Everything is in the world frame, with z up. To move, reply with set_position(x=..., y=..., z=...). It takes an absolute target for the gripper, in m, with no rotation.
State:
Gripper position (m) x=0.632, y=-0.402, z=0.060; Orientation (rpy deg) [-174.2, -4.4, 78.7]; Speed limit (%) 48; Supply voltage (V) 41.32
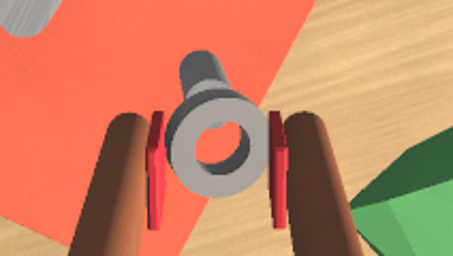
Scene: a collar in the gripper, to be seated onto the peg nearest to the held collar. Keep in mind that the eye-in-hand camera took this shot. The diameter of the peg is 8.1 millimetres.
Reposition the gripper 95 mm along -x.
set_position(x=0.537, y=-0.402, z=0.060)
